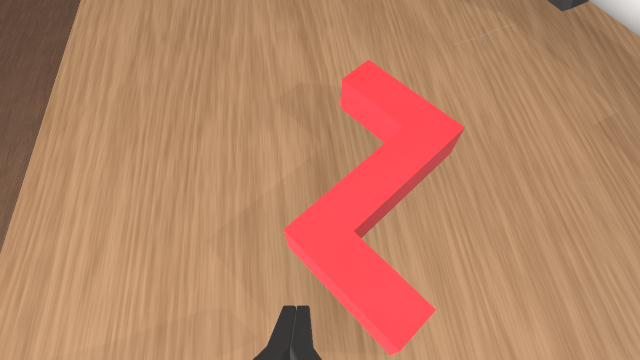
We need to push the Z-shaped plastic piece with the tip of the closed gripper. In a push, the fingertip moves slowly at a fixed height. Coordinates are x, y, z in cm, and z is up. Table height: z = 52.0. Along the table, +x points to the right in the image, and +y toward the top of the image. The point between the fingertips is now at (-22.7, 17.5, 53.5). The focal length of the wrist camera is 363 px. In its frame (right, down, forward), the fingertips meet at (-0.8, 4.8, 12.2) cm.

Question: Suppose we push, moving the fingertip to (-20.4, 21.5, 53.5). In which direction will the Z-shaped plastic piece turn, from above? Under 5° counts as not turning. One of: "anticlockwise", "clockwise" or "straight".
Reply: straight

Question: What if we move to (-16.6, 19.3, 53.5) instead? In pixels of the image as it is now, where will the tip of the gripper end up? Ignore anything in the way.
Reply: (470, 270)
